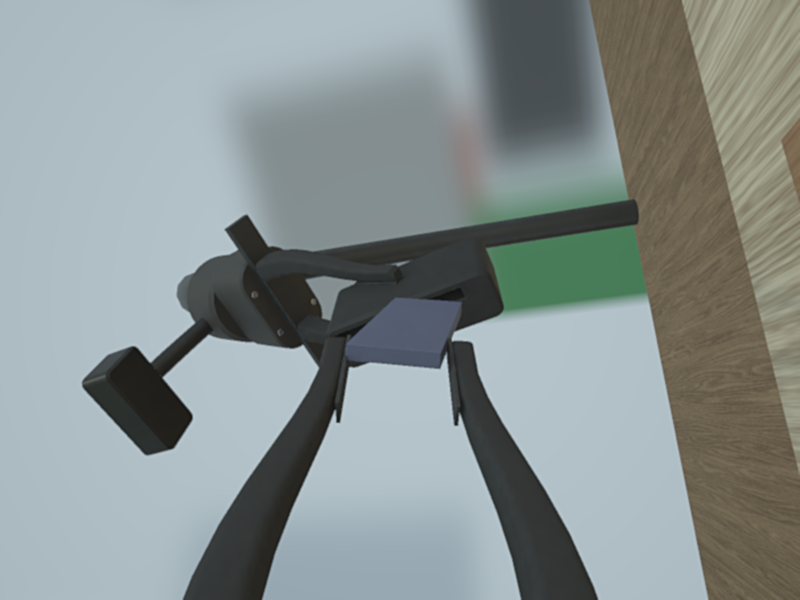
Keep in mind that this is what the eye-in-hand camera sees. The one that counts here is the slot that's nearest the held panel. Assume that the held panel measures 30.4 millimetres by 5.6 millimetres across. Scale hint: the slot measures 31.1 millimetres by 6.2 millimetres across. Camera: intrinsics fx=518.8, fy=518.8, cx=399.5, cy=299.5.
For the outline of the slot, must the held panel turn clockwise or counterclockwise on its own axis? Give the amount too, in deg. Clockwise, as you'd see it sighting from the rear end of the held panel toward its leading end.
25° counterclockwise
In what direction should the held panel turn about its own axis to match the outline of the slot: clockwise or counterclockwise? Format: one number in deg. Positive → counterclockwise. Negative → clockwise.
25
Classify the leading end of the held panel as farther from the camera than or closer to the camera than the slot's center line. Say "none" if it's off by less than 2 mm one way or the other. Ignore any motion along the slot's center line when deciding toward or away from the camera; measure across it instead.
closer
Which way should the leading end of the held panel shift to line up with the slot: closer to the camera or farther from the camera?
farther
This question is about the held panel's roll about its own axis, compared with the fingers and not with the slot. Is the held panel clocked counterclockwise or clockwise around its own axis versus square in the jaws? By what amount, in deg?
0°
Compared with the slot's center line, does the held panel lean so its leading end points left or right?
right
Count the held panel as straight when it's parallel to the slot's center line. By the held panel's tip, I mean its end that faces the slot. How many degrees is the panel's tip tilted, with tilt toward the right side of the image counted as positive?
8°
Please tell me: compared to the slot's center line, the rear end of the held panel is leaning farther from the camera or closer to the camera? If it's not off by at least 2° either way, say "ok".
closer
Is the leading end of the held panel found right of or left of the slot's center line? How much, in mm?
3 mm left
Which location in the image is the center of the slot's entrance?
(433, 303)
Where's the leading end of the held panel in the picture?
(428, 305)
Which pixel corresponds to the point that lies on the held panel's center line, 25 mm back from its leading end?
(419, 318)
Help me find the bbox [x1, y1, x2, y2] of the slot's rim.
[402, 287, 465, 319]
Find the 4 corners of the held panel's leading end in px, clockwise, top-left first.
(395, 297), (461, 302), (461, 314), (395, 309)
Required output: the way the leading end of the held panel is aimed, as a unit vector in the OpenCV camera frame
[0.20, -0.20, 0.96]
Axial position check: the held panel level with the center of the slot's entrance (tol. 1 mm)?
no
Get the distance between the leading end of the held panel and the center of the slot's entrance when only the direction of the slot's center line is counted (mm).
18
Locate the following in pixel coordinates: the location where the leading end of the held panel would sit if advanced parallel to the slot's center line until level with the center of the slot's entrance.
(427, 286)
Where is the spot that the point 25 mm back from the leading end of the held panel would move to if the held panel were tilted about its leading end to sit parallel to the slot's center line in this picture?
(428, 336)
